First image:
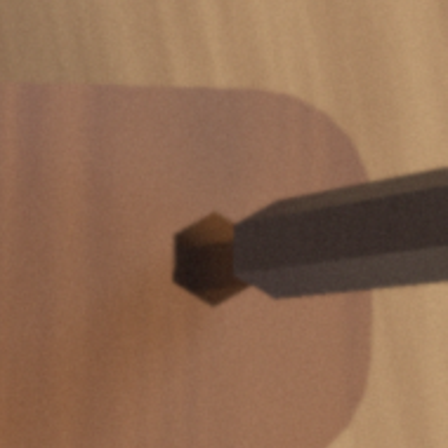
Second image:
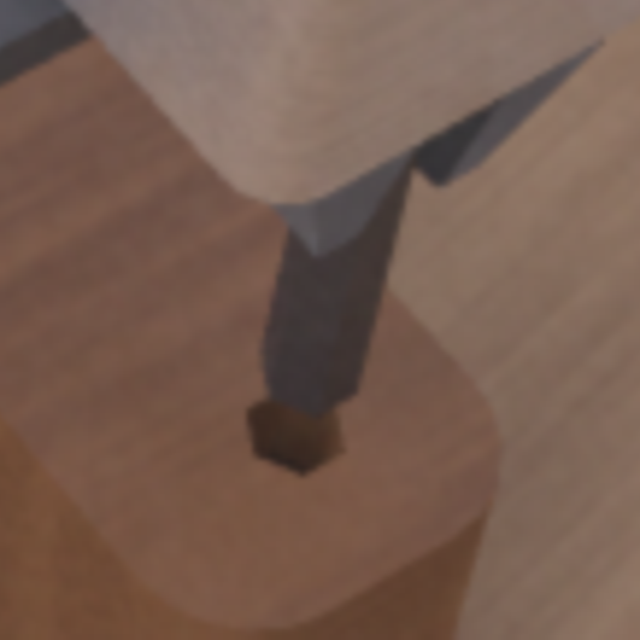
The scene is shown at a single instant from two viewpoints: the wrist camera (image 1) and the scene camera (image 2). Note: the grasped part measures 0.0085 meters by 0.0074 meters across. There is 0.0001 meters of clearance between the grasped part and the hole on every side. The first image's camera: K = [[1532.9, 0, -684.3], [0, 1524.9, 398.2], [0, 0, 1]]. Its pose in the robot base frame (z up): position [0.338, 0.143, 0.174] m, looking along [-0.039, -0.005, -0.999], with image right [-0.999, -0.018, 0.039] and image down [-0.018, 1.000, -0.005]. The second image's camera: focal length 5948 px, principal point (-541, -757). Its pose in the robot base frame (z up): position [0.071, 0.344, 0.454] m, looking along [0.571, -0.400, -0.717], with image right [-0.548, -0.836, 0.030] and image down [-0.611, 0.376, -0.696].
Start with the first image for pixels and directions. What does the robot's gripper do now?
It's lined up and straight, so push it straight in.
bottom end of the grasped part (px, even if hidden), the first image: (271, 250)
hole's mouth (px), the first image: (214, 259)
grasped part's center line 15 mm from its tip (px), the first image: (403, 230)
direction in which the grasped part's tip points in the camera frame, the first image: [-0.04, 0.00, 1.00]
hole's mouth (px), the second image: (295, 430)
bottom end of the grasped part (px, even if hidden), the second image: (307, 377)
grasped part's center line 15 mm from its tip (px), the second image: (332, 272)
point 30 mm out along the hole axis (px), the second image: (345, 221)
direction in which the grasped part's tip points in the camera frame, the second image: [-0.03, 0.70, 0.72]
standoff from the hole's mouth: 7.9 mm
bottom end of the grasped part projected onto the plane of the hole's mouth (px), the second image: (294, 430)
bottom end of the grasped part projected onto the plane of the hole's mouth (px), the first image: (213, 259)
